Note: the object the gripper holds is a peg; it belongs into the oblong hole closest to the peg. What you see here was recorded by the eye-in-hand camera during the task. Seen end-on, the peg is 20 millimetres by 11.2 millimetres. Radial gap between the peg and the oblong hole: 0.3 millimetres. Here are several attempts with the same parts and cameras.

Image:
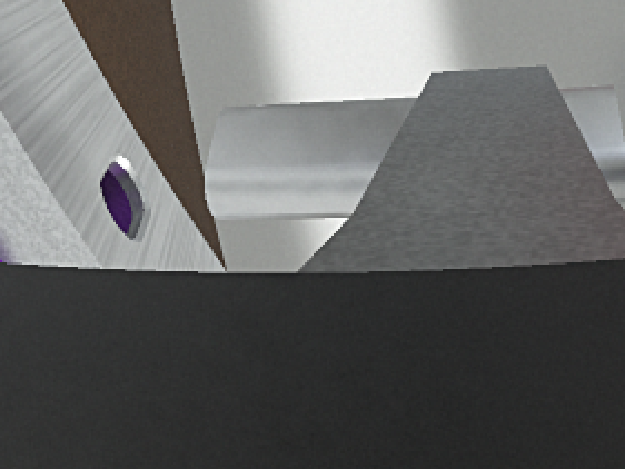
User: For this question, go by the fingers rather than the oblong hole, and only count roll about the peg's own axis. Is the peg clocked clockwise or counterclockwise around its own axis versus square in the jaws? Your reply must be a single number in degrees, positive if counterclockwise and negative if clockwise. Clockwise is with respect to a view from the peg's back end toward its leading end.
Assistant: 29.4
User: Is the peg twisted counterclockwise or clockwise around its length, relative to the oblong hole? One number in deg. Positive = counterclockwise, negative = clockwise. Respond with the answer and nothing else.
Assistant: 29.4
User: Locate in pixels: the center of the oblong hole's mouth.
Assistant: [126, 196]
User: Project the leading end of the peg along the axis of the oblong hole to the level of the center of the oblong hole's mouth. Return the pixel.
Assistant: [115, 219]

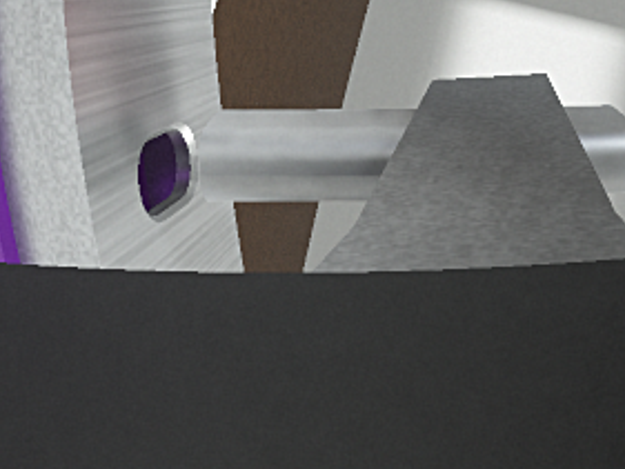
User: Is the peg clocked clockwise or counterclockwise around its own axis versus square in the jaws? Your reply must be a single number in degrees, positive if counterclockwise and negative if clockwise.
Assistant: -6.1
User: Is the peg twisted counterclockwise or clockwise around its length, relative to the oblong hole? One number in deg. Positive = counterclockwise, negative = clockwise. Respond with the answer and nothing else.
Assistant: 4.7
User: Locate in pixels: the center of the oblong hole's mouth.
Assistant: [170, 170]
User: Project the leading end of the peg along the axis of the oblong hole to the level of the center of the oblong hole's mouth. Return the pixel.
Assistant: [163, 155]

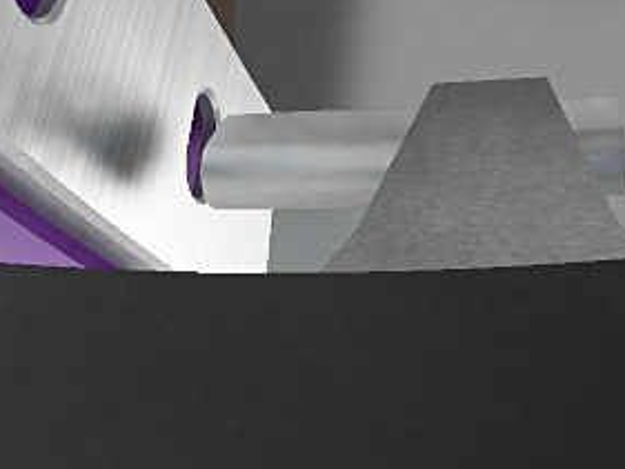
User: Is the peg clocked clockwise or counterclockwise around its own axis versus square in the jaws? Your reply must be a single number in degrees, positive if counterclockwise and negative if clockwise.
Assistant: 4.1
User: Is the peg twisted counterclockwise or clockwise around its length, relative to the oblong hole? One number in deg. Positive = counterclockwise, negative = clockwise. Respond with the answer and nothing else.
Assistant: -35.4
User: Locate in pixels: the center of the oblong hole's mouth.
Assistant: [204, 145]
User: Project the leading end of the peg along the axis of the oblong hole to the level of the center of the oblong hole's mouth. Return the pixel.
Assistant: [172, 161]

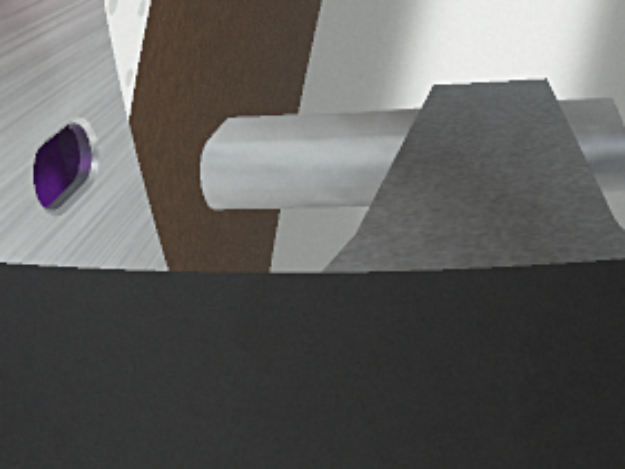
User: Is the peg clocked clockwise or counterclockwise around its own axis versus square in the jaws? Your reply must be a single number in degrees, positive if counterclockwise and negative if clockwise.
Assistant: 0.0
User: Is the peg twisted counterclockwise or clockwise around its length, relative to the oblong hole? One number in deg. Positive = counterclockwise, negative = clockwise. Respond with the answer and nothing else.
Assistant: 0.0
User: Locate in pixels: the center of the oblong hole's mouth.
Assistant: [68, 165]
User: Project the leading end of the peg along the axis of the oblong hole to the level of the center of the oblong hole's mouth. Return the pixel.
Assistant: [68, 165]

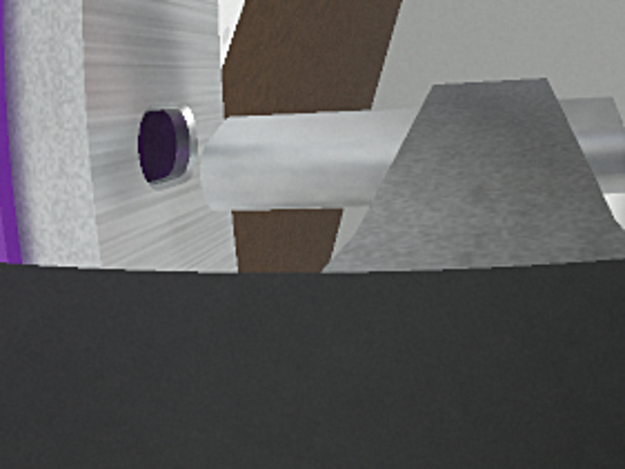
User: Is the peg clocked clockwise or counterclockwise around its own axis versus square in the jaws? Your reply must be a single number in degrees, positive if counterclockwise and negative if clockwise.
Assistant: 1.3
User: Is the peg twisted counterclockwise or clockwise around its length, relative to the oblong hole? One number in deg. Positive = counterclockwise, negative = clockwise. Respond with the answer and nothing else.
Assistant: 20.0
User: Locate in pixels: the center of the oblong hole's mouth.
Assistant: [170, 145]
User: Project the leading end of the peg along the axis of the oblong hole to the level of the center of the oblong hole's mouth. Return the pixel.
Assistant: [175, 163]

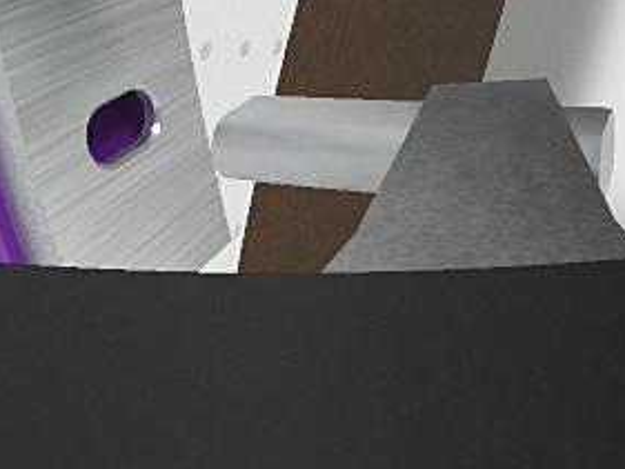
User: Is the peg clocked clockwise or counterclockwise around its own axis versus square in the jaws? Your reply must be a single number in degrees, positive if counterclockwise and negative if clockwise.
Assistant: 0.1
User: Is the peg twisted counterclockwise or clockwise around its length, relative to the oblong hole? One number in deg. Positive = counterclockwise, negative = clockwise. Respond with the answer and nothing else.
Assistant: 0.0
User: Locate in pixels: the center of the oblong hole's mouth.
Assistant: [125, 126]
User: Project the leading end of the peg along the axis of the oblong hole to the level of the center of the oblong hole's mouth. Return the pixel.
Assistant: [124, 125]

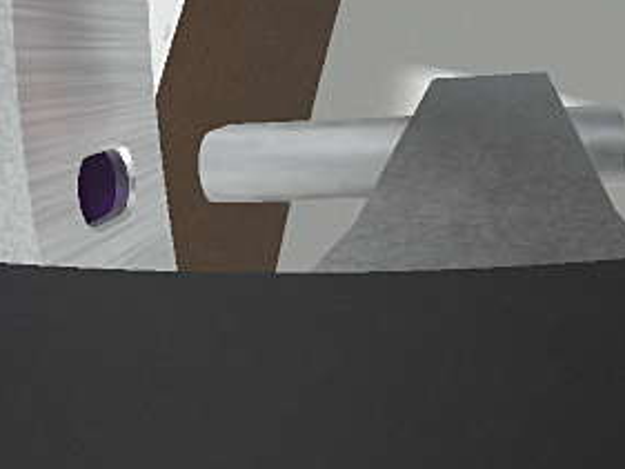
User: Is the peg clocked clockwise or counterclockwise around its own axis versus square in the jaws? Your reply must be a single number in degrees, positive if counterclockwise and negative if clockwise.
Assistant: -15.3
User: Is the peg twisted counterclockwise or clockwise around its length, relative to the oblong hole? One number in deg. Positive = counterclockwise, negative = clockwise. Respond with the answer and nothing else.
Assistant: 1.2
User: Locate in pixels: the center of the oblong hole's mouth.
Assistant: [109, 186]
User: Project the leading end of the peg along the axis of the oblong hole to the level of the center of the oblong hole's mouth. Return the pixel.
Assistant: [107, 168]

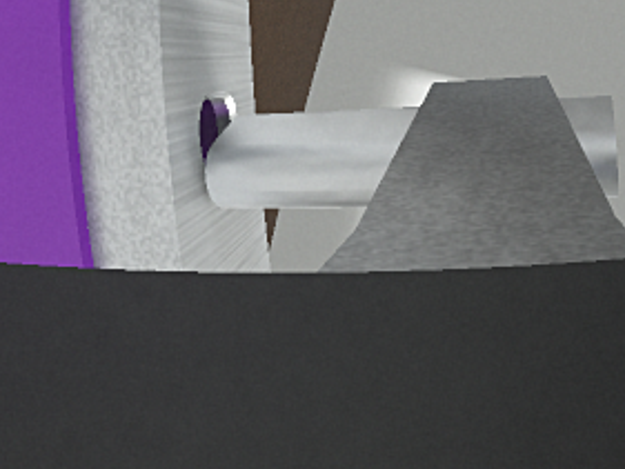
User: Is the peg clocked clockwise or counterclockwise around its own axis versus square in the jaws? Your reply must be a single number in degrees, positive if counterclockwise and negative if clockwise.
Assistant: 4.7
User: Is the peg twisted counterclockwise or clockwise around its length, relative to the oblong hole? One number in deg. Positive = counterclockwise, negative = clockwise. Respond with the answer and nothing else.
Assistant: 21.4
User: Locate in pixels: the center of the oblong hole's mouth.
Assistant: [220, 132]
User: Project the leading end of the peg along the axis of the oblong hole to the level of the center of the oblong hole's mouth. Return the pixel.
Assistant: [217, 160]
